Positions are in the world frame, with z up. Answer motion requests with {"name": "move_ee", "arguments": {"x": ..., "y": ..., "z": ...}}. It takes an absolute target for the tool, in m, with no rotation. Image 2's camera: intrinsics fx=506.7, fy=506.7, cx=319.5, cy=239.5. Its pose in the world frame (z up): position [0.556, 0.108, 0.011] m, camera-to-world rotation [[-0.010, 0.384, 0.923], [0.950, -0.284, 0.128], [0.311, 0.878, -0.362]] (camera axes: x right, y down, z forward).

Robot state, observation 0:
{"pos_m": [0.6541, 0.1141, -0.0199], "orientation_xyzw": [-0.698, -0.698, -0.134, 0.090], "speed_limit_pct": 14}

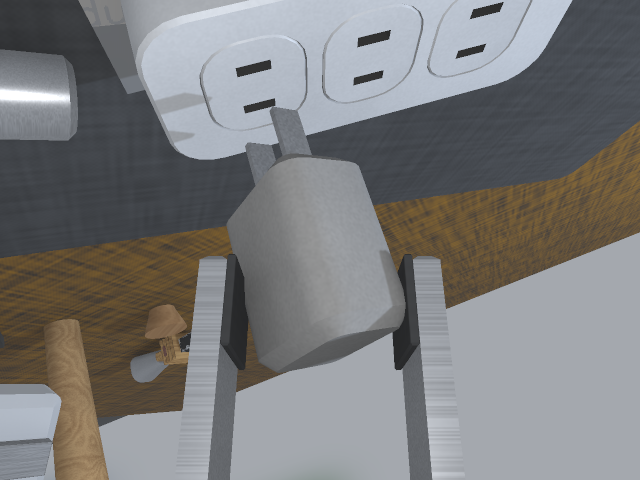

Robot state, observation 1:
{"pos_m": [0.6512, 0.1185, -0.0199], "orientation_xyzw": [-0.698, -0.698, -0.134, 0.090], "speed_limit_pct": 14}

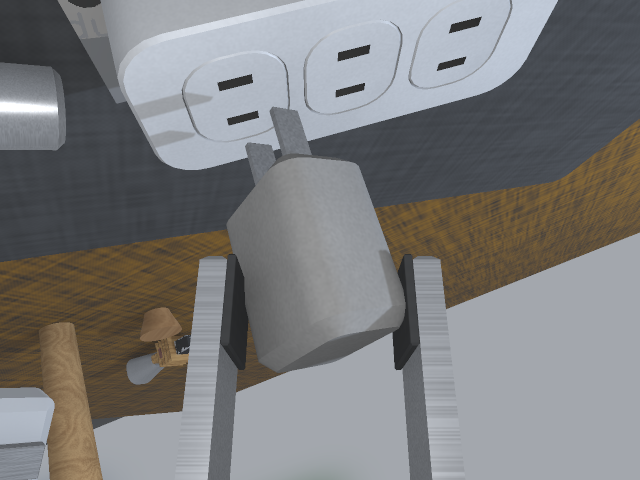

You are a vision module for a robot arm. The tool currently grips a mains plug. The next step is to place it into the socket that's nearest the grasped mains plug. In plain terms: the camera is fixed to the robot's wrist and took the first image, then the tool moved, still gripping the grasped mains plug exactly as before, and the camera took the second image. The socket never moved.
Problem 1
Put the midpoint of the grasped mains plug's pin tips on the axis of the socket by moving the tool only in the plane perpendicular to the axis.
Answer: {"name": "move_ee", "arguments": {"x": 0.6510, "y": 0.1138, "z": -0.0199}}
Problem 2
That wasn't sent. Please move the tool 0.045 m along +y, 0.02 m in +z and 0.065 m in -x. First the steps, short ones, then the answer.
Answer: Now at [0.6512, 0.1185, -0.0199]
Move by [-0.0650, 0.0450, 0.0200]
x: 0.6512 - 0.0650 = 0.5862
y: 0.1185 + 0.0450 = 0.1635
z: -0.0199 + 0.0200 = 0.0001
Final answer: {"name": "move_ee", "arguments": {"x": 0.5862, "y": 0.1635, "z": 0.0001}}
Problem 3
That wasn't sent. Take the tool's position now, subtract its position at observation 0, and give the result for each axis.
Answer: [-0.0029, 0.0044, 0.0000]
